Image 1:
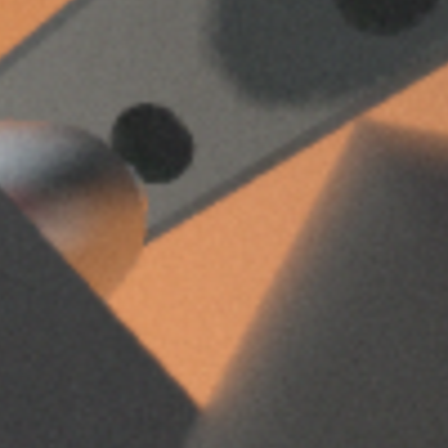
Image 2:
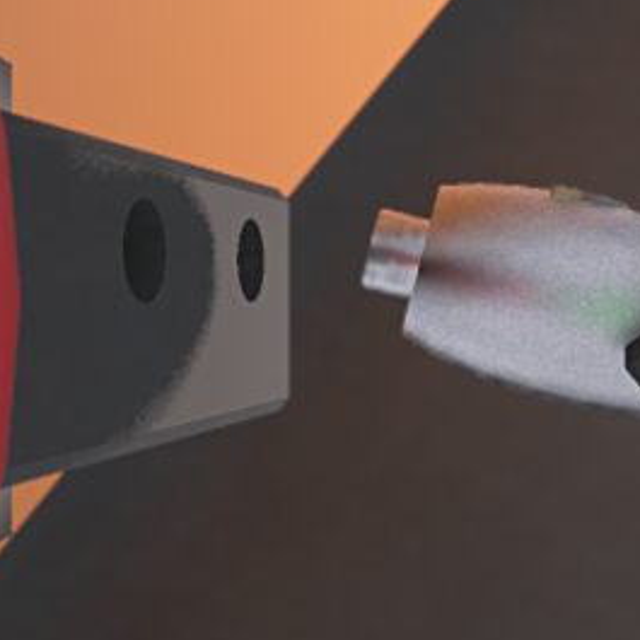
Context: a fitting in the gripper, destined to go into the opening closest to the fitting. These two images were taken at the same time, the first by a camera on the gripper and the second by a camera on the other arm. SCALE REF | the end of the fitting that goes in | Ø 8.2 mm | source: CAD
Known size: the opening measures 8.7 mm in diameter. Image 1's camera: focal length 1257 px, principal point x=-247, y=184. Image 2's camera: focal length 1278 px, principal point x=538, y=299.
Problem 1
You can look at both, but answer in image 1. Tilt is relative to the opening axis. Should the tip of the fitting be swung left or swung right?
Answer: It should be swung left.
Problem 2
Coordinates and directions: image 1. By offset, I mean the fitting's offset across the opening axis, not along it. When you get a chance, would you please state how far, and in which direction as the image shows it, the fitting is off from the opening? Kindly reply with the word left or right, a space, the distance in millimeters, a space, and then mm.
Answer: right 1.3 mm
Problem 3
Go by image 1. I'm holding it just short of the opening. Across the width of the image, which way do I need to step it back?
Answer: To the left.
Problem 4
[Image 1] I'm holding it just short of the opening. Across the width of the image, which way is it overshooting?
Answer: To the right.
